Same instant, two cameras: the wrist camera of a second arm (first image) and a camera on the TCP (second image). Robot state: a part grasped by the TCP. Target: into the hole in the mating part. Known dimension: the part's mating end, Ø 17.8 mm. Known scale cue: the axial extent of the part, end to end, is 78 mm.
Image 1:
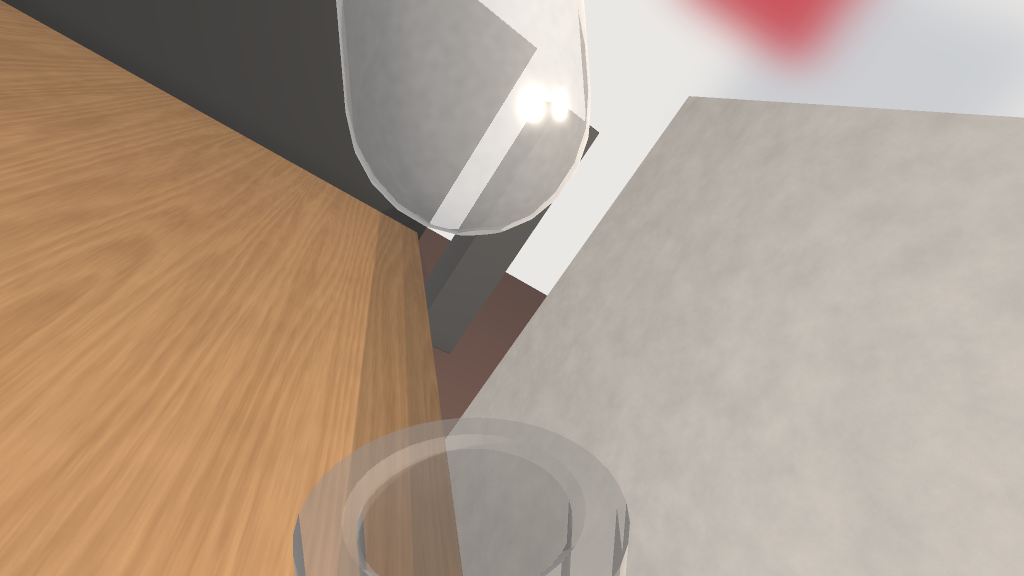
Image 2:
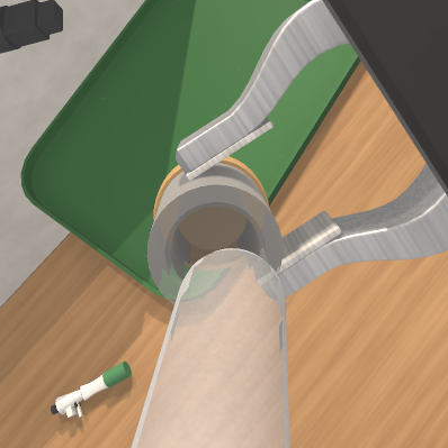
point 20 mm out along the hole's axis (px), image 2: (219, 283)

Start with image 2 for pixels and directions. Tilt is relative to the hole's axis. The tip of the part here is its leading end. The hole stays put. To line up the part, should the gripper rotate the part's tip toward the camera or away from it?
Rotate the tip 10° away from the camera.

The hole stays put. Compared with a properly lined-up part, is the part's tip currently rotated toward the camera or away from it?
The tip is rotated 10° toward the camera.

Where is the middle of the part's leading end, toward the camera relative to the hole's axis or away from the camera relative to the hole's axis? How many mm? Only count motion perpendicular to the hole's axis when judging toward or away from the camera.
3.5 mm toward
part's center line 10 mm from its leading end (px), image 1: (469, 99)

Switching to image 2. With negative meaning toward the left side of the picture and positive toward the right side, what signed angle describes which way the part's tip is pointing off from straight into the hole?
+9°

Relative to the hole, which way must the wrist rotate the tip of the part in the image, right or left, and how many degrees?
Left, 9 degrees
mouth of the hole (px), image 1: (466, 498)
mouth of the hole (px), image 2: (215, 251)
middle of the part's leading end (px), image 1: (480, 232)
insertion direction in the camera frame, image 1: [-0.01, 0.97, 0.25]
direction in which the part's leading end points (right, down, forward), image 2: [0.04, -0.27, 0.96]
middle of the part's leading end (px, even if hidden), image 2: (235, 275)
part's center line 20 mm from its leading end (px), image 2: (225, 349)
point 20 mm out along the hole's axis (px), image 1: (463, 301)
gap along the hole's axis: 26.6 mm

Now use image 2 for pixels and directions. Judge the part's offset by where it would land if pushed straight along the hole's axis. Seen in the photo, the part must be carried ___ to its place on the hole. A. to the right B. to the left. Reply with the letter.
B

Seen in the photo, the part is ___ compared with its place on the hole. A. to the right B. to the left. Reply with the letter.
A
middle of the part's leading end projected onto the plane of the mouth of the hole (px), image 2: (227, 234)
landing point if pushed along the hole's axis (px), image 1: (481, 531)
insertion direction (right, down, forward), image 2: [-0.10, -0.07, 0.99]

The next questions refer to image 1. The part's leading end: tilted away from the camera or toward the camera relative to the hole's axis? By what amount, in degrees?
13° toward

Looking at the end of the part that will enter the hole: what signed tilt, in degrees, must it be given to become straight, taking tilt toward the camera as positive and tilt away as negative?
-13°
